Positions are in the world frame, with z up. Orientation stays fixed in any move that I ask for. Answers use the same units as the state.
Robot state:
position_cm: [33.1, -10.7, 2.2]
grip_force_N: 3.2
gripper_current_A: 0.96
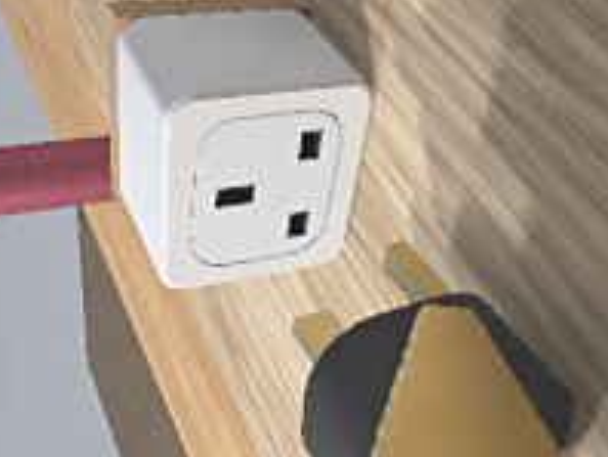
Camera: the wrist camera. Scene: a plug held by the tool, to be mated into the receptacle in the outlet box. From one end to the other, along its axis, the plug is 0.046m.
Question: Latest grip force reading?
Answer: 3.2 N
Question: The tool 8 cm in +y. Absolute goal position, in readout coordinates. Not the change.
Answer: [33.1, -2.7, 2.2]
